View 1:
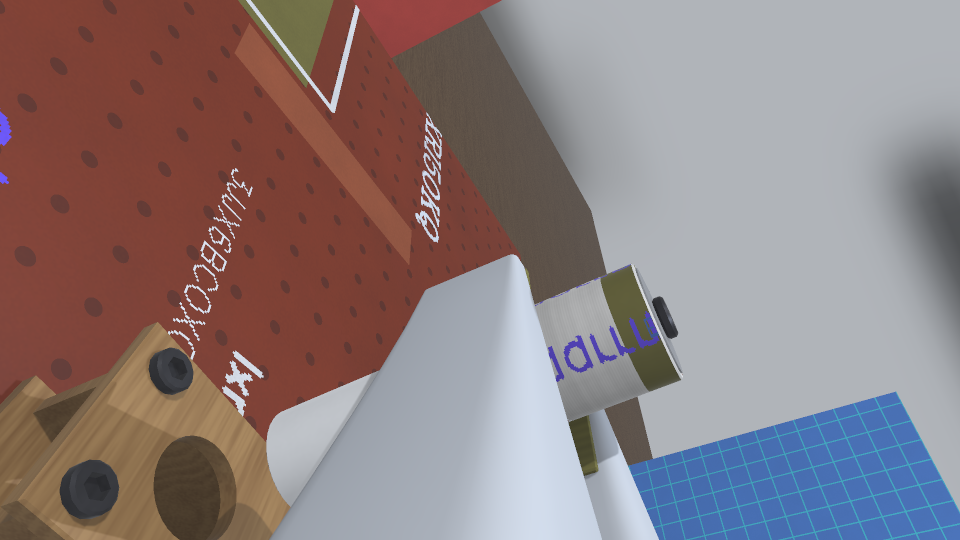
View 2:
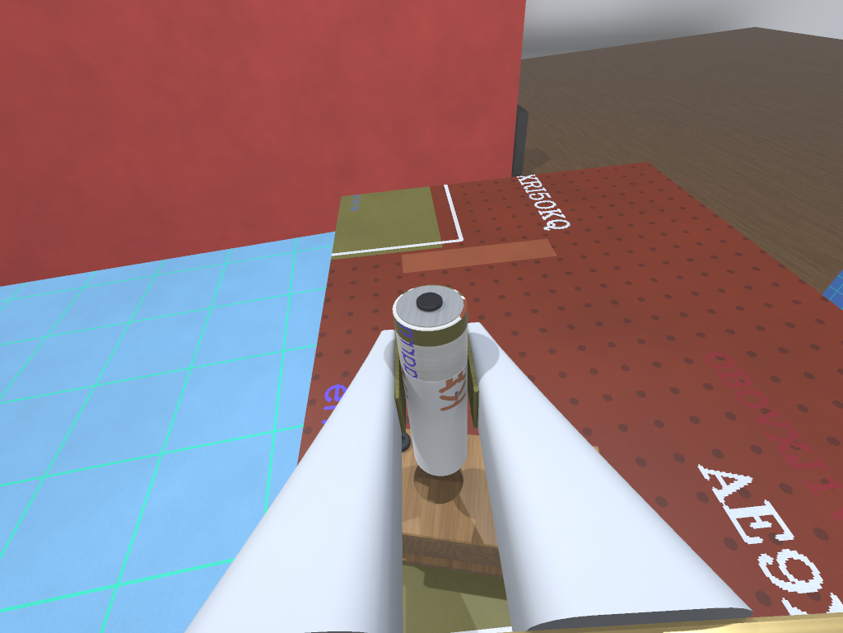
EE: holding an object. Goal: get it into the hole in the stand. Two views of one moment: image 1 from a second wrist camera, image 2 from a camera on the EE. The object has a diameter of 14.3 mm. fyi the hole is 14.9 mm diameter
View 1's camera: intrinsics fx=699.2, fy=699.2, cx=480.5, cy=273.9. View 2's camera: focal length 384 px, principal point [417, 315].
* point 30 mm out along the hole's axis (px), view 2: [432, 424]
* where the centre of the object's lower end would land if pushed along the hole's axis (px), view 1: [204, 494]
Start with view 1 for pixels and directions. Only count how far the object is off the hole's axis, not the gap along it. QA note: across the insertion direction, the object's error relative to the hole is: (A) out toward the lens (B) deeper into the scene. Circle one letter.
B
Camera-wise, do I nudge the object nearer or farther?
nearer
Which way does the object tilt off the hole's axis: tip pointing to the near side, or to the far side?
near side
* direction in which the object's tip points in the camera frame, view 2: [0.08, 0.78, 0.62]
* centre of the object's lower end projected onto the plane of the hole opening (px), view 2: [443, 478]
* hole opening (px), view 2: [438, 478]
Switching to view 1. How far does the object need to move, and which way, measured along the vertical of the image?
1.0 mm toward the top
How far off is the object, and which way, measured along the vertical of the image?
1.0 mm toward the bottom
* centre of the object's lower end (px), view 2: [440, 451]
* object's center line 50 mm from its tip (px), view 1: [659, 319]
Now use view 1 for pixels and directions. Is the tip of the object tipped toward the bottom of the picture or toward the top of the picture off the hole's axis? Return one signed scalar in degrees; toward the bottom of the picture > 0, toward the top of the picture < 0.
3
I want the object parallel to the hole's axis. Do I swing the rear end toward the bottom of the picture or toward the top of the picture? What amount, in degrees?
down, 3°
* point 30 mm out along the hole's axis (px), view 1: [381, 428]
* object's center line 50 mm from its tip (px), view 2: [429, 304]
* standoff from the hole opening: 16.3 mm
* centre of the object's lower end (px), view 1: [299, 463]
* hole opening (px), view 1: [197, 489]
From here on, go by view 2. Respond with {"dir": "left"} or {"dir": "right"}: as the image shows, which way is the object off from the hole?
{"dir": "right"}
